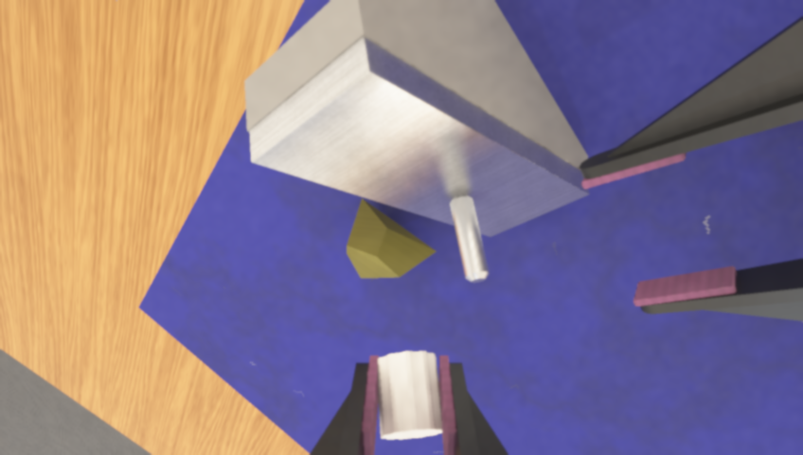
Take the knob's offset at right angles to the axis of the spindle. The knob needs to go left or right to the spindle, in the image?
Right
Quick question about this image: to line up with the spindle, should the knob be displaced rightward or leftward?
It should be displaced rightward.
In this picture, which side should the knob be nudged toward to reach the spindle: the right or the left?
It should be nudged toward the right.
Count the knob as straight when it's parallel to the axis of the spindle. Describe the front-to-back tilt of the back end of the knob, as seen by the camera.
Leaning toward the camera
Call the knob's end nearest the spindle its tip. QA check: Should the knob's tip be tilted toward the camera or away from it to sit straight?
The tip should be tilted 6° toward the camera.
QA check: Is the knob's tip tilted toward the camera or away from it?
The tip is tilted 6° away from the camera.
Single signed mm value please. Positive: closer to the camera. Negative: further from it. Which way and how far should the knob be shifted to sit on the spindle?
-10
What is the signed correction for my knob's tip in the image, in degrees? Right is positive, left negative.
-3°
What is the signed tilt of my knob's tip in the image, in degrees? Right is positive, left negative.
3°
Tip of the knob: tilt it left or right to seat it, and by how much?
Left by 3°
